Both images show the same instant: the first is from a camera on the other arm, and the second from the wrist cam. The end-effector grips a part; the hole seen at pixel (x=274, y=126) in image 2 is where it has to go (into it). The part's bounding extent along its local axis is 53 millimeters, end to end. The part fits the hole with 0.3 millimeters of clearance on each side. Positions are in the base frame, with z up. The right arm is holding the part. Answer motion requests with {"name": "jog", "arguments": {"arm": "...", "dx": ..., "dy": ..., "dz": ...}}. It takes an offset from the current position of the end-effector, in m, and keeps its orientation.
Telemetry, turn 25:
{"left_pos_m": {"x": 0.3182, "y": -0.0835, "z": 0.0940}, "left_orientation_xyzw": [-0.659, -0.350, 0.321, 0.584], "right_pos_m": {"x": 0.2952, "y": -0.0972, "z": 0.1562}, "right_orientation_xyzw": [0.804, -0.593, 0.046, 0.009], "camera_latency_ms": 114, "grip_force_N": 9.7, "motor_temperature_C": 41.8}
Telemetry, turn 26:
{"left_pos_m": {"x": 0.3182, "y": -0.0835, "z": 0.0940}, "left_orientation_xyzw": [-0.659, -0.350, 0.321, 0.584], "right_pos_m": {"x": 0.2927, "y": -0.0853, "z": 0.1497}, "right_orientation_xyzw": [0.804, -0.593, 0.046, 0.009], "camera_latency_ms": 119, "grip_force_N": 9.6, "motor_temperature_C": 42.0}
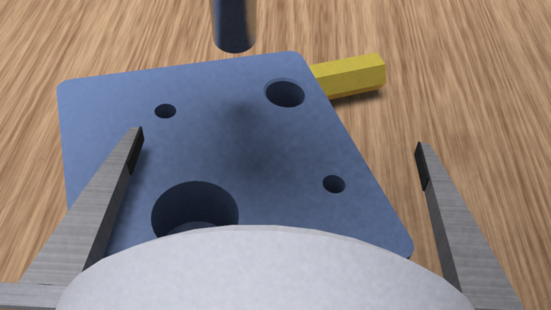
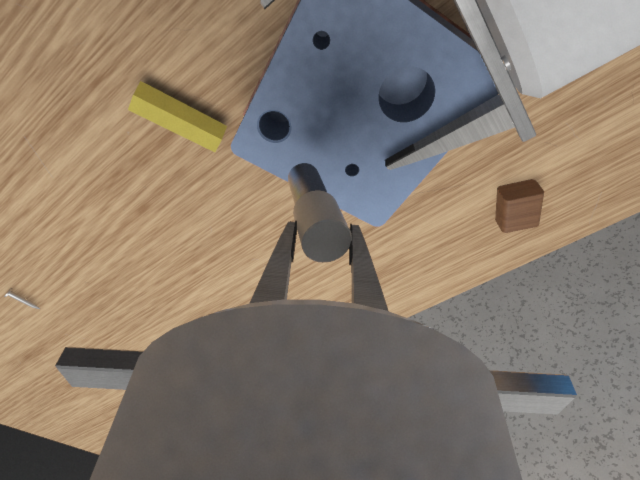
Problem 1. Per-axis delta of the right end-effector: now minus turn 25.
{"x": -0.0025, "y": 0.0119, "z": -0.0065}

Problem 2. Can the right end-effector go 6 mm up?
{"name": "jog", "arguments": {"arm": "right", "dx": 0.0000, "dy": 0.0000, "dz": 0.0060}}
